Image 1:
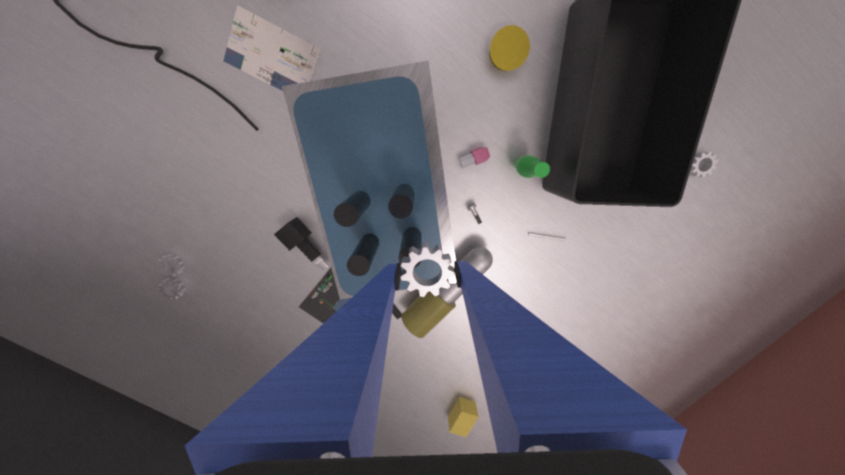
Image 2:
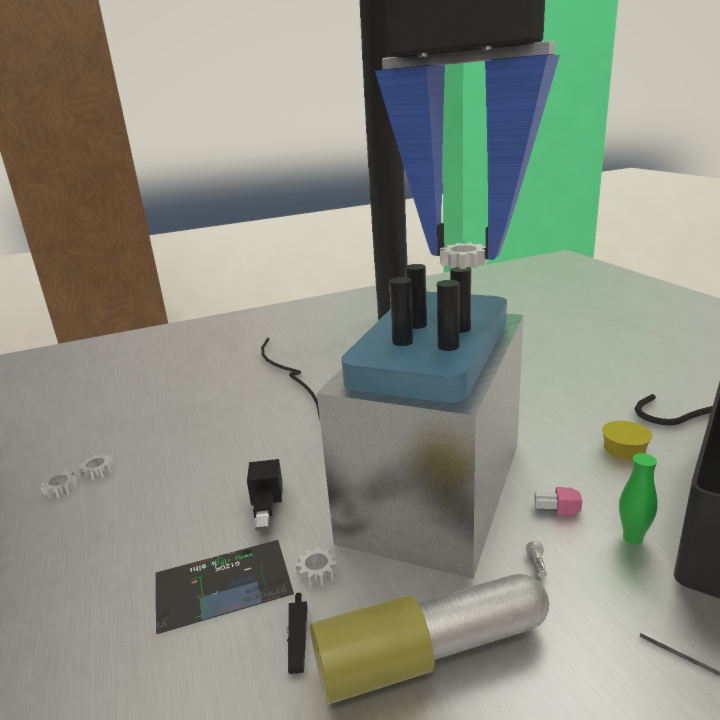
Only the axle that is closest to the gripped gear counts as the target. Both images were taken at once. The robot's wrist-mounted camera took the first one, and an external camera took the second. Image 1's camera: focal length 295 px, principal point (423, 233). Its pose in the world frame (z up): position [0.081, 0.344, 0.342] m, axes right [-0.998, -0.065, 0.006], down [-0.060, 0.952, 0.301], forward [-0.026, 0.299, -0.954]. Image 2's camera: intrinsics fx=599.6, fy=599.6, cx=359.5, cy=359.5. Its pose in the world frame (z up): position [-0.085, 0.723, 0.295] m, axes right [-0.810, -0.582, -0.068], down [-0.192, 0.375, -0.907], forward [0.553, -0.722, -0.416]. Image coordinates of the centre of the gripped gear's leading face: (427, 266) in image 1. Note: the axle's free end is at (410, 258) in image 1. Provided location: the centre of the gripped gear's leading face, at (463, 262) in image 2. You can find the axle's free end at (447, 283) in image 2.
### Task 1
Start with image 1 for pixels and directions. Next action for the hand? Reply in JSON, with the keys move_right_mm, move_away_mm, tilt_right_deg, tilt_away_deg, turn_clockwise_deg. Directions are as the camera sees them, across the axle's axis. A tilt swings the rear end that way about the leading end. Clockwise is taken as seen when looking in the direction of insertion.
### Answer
{"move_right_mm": -9.8, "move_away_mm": 1.1, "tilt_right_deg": 0, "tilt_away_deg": 0, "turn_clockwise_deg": 0}
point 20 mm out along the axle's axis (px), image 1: (408, 272)
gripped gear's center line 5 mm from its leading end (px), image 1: (427, 270)
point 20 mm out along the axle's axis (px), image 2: (447, 250)
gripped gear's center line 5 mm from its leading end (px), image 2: (463, 253)
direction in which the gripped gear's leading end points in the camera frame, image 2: [0.07, 0.90, 0.42]
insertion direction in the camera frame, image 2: [0.07, 0.91, 0.42]
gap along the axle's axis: 13.8 mm
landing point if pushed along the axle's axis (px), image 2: (463, 284)
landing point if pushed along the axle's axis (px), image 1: (426, 256)
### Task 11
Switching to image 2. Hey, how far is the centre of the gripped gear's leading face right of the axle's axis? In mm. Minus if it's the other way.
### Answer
9.3
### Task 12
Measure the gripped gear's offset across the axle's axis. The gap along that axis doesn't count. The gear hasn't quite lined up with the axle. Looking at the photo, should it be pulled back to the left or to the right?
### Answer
It should be pulled back to the left.
